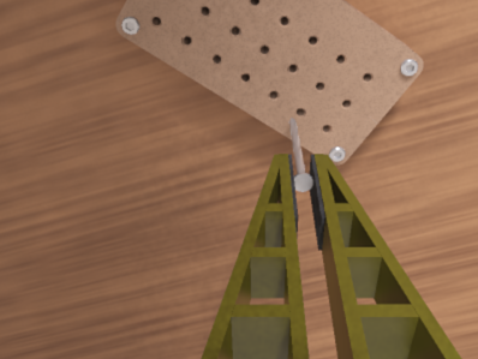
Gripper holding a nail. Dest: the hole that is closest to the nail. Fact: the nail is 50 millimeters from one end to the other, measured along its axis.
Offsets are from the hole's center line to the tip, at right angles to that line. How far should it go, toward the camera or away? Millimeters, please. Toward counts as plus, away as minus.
+0.9 mm
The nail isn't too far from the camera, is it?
Yes, it is.
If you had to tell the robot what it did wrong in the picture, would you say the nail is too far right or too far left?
I'd say it's too far left.
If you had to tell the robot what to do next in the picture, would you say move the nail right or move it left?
I'd say move it right.
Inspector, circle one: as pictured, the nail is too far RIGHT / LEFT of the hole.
Left
